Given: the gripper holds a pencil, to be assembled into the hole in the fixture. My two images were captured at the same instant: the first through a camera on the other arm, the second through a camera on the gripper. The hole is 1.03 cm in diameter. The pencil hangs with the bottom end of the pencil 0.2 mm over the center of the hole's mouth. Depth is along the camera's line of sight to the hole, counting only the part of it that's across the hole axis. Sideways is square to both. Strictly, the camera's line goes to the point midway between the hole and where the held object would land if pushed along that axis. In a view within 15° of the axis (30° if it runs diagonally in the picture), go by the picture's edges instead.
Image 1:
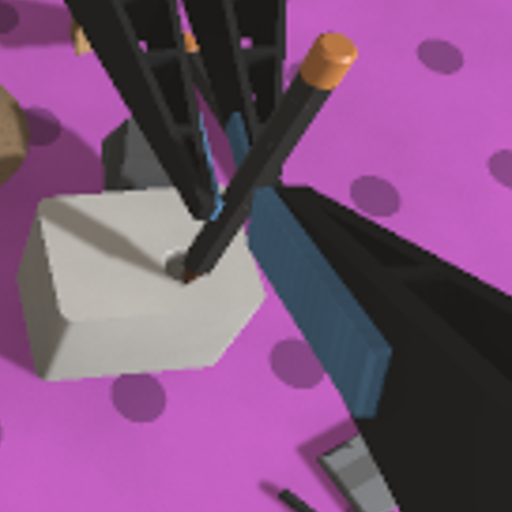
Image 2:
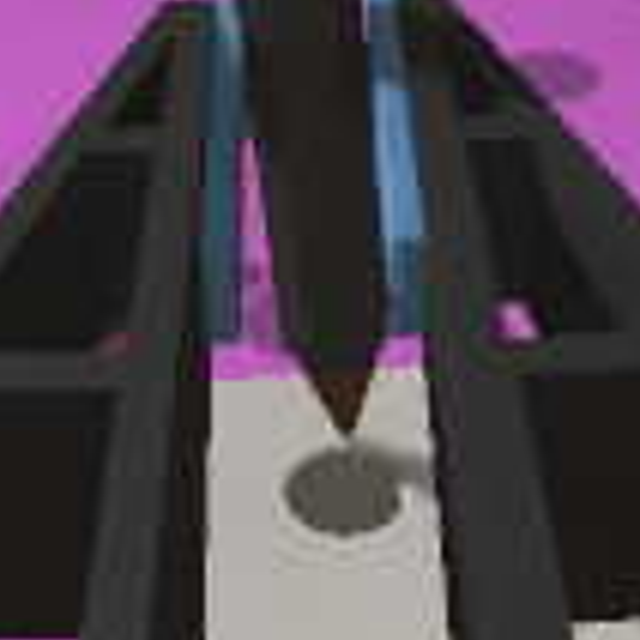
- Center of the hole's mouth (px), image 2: [347, 489]
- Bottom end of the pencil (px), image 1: [184, 284]
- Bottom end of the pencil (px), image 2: [347, 435]
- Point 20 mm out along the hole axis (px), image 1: [199, 231]
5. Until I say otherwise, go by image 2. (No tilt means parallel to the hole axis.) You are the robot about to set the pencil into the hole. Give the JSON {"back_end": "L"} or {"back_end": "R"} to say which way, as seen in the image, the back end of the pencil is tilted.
{"back_end": "L"}
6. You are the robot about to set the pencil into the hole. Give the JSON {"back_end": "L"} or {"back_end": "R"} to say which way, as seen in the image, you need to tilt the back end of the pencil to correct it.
{"back_end": "R"}
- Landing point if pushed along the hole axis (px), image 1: [184, 284]
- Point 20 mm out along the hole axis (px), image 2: [344, 313]
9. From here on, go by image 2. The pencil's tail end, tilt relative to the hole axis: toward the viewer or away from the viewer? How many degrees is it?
4° toward
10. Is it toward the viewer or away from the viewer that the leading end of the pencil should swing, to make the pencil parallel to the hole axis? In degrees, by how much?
4° toward
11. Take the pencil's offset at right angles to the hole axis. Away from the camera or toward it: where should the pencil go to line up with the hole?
Toward it
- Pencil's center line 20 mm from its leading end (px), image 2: [328, 271]
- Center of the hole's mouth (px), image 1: [180, 265]
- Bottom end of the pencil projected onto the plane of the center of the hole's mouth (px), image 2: [347, 437]
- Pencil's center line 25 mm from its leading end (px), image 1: [213, 238]
